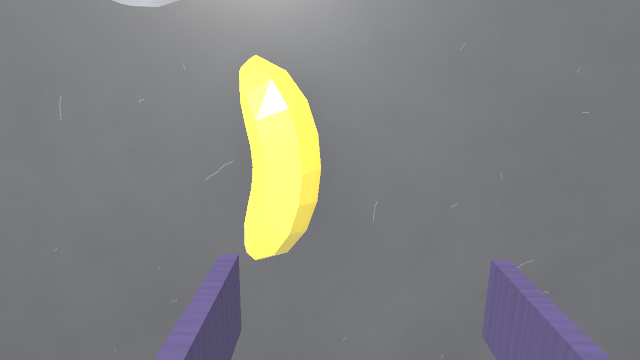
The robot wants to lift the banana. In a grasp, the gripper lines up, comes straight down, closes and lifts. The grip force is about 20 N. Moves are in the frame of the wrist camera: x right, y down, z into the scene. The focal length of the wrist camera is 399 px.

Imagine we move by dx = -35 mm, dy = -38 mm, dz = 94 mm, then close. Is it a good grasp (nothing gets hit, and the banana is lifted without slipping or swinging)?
Yes.

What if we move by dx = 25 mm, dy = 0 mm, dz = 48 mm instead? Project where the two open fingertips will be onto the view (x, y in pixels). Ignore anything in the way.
(329, 256) and (497, 259)

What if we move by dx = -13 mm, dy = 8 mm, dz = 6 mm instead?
(198, 312) and (427, 318)

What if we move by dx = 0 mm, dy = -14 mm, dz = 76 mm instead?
(274, 214) and (415, 217)
